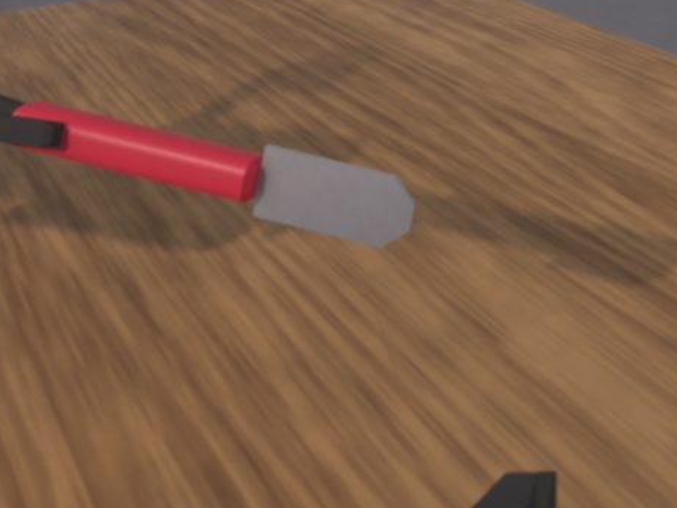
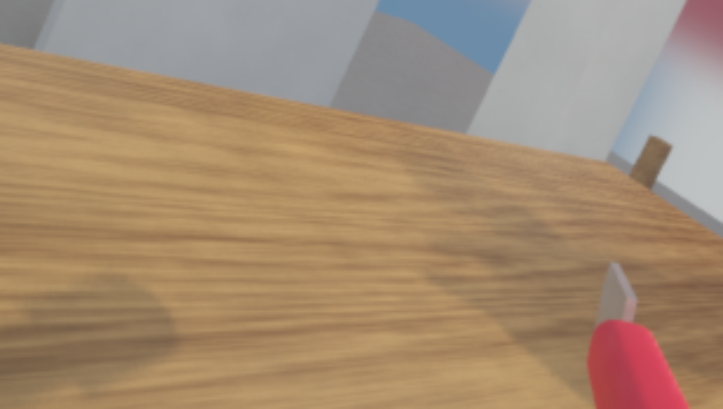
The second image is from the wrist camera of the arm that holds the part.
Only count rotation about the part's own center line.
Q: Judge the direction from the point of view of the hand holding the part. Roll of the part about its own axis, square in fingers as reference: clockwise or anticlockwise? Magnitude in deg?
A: clockwise, 12°
